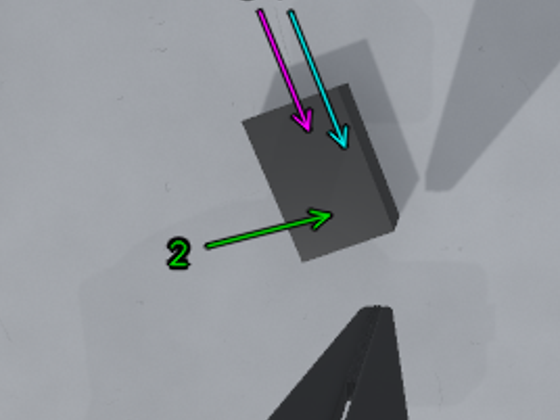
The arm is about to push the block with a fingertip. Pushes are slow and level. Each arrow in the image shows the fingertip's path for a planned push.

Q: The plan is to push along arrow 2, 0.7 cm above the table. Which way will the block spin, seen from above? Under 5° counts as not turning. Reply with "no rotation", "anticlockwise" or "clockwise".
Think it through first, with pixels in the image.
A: The push goes from [207, 246] to [328, 215].
In the image, it goes mostly right.
The center of mass is at [325, 171].
The push's line passes below the center of mass.
Pushing right, below the center of mass, turns it counterclockwise.
Answer: anticlockwise
